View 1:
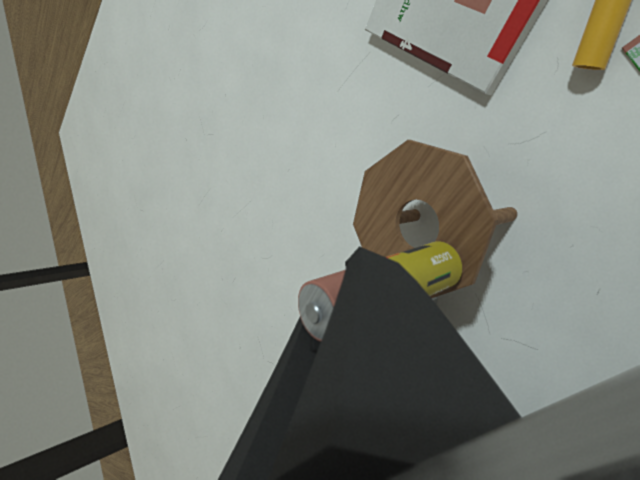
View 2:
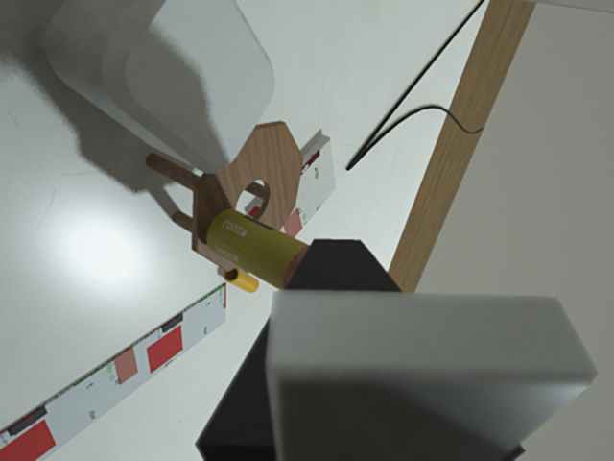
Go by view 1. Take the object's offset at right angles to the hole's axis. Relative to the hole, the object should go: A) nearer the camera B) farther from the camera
B
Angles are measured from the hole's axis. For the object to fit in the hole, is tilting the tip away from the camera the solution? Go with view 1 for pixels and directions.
Yes
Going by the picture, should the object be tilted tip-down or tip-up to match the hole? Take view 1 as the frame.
tip-down
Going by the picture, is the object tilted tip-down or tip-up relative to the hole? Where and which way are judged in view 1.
tip-up
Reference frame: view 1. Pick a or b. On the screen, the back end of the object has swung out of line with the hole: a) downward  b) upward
a
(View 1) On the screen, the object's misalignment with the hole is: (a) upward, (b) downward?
(b) downward
